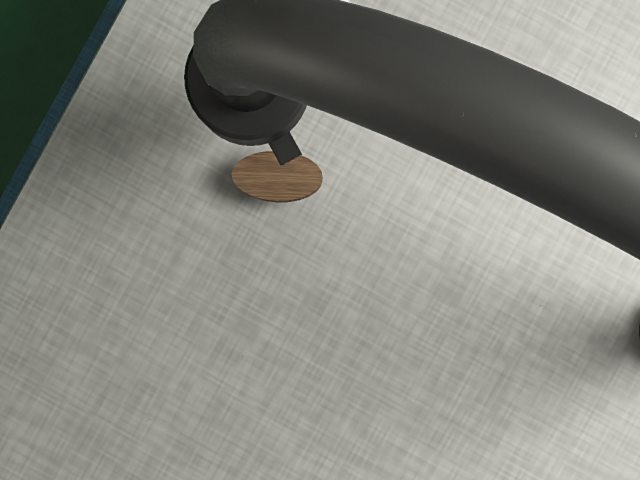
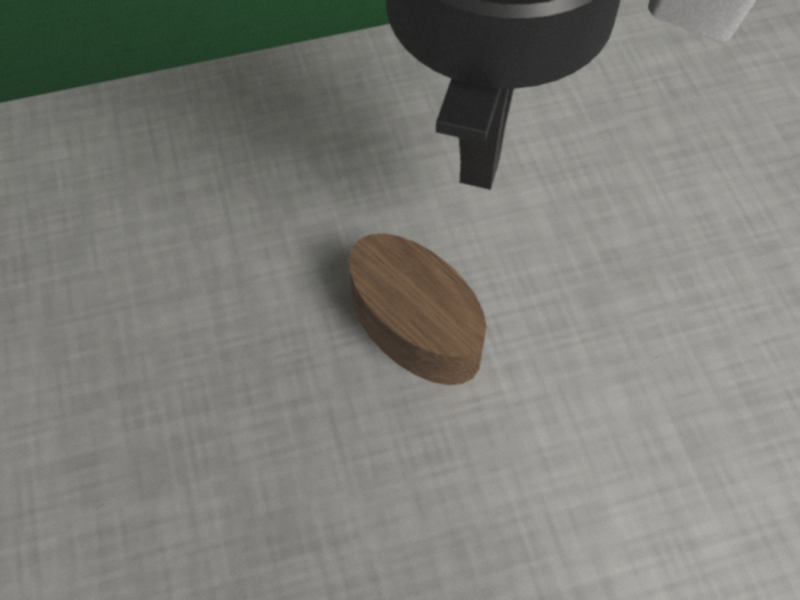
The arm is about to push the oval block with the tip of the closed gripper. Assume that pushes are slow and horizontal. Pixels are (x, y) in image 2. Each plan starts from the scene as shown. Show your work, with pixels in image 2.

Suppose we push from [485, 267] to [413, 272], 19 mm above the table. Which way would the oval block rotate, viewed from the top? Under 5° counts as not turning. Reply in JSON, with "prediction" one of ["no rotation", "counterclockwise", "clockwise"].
Center of mass: [415, 308]
Looking along the push, its line passes 17 mm right of the center of mass.
Pushing on the right turns it counterclockwise.
Answer: {"prediction": "counterclockwise"}

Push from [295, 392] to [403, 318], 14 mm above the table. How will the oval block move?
Center of mass: [415, 308]
The line of the push goes through the center of mass.
That leaves almost no lever to turn it.
Answer: It slides along with almost no turn.
